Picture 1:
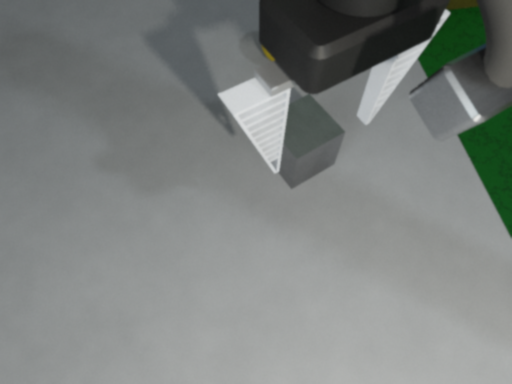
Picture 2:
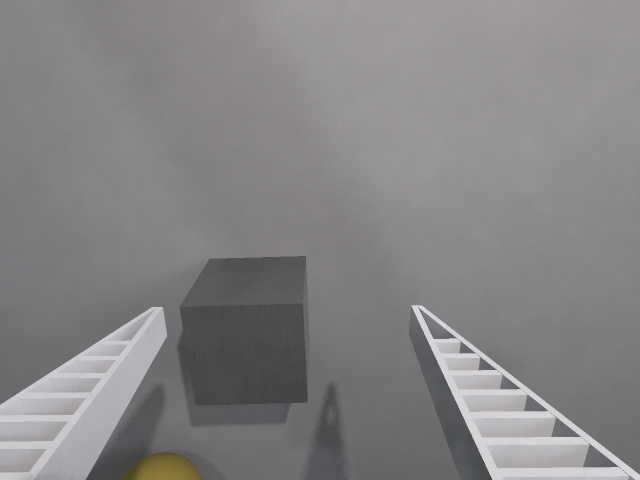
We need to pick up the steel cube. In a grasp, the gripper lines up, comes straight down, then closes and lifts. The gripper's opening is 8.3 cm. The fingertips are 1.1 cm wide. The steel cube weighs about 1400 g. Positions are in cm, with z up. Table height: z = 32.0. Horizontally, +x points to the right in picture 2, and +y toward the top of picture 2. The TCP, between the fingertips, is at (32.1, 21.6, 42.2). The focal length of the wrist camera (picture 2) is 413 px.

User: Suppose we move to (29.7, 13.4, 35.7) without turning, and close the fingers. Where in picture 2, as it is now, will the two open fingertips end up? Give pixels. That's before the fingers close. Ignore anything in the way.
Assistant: (181, 388) and (330, 387)

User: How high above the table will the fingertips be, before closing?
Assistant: 3.7 cm

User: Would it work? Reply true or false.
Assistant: false

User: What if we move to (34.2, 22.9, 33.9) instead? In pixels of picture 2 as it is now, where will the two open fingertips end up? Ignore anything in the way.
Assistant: (257, 214) and (418, 213)
